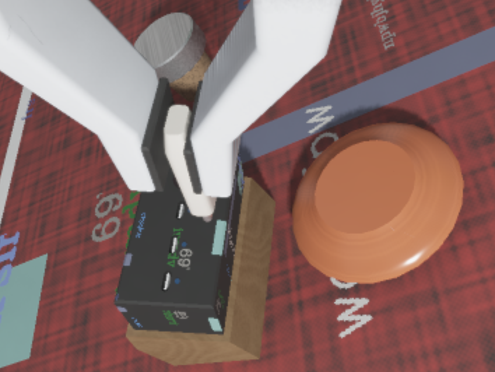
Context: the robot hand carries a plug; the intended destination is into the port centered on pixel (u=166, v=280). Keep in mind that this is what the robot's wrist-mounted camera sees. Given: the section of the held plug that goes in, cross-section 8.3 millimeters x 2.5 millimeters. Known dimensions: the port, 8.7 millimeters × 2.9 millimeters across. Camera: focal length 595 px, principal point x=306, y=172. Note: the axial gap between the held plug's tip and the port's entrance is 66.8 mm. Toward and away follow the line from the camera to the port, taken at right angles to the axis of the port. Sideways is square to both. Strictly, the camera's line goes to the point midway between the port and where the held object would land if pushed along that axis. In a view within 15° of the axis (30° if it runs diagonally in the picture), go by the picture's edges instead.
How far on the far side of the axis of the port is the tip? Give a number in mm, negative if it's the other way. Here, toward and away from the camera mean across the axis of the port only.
-16.4
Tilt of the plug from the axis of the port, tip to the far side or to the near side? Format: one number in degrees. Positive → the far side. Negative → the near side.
-1
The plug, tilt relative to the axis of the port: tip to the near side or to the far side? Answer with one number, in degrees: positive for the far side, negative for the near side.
-1
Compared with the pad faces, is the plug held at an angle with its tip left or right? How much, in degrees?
right, 4°
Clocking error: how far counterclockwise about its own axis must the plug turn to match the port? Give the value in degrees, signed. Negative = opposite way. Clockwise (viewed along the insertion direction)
+1
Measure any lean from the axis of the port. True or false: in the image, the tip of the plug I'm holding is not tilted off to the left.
True
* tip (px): x=209, y=209
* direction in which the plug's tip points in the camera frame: [0.04, 0.54, 0.84]
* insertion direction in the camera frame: [0.00, 0.54, 0.84]
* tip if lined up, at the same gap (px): x=121, y=192
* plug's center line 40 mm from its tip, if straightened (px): x=185, y=125
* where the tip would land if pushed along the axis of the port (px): x=233, y=294
